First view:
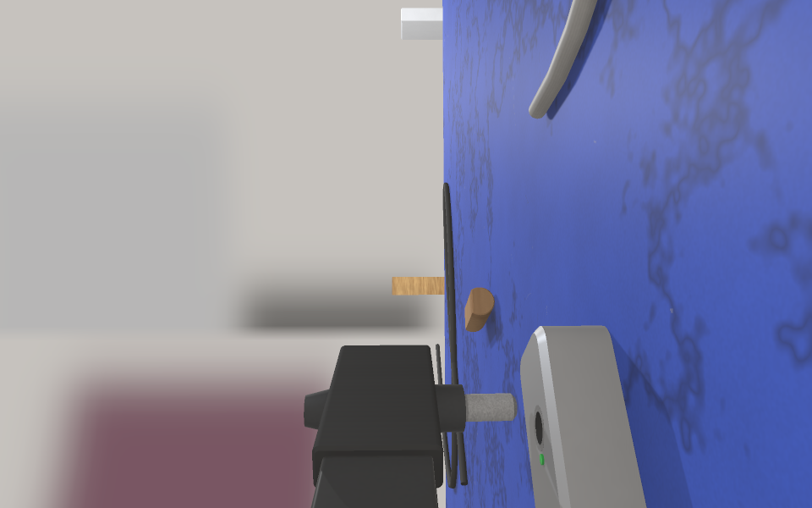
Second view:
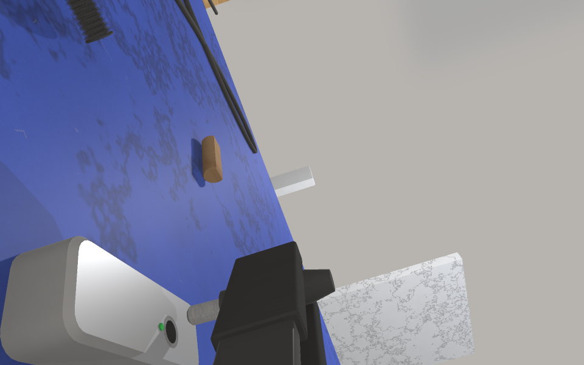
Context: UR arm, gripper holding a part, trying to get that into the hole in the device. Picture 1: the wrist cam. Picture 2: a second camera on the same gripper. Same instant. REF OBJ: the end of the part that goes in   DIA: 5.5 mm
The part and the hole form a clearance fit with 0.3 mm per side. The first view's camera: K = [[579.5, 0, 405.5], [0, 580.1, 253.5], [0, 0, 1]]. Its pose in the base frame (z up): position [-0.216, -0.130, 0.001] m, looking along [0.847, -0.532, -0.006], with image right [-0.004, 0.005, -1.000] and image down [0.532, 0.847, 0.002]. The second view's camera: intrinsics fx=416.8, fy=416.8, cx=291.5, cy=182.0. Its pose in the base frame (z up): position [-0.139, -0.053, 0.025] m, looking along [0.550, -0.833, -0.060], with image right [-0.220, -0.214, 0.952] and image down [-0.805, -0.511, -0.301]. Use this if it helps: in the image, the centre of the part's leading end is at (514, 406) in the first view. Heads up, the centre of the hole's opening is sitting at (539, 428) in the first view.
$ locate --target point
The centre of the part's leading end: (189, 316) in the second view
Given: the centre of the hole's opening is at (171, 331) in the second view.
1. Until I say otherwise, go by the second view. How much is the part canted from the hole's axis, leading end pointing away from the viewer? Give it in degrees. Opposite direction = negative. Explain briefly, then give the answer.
Leading end at (189, 316)
30 mm back along its center line: (288, 291)
If it were straight, that would be at (288, 286)
The difference has a component of 0.7 px toward the viewer
At about 0.5 px/mm, that's 0.7 / 0.5 = 1.4 mm
Its rear end leans asin(1.4 / 30) = 3° that way, so its leading end points away from the viewer
Answer: 3
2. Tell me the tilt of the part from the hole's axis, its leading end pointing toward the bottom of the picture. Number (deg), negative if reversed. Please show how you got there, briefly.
Leading end at (189, 316)
30 mm back along its center line: (288, 291)
If it were straight, that would be at (288, 286)
The difference has a component of 4.5 px toward the bottom of the picture
At about 3.63 px/mm, that's 4.5 / 3.63 = 1.2 mm
Its rear end leans asin(1.2 / 30) = 2° that way, so its leading end points toward the top of the picture
Answer: -2
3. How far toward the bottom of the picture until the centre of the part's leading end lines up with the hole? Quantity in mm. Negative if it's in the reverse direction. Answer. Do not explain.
2.6
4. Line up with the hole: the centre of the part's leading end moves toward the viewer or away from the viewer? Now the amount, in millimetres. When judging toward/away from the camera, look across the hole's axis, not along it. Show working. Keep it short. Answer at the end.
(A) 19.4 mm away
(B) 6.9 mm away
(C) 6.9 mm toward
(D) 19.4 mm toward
The second view: leading end at (189, 316), hole at (171, 331)
The first view: leading end at (514, 406), hole at (539, 428)
Let g be the gap along the axis, d the offset away from the second view's camera, and s the offset downward in the second view
s ≈ -2.6 mm
In the second view it looks 5.8 mm out along the axis: 0.91 g + 0.4 d = 5.8
In the first view it looks -4.2 mm across the axis (down is positive): -0.82 d - 0.57 s = -4.2
Solving: g = 3.3 mm, d = 6.9 mm
Answer: C
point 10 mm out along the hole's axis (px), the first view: (487, 428)
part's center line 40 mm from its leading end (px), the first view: (319, 410)
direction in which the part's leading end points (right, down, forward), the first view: [1.00, 0.00, 0.07]
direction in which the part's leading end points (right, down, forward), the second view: [-0.95, 0.27, 0.12]
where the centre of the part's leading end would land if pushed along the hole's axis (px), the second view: (178, 319)
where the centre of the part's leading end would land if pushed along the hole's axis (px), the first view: (530, 406)
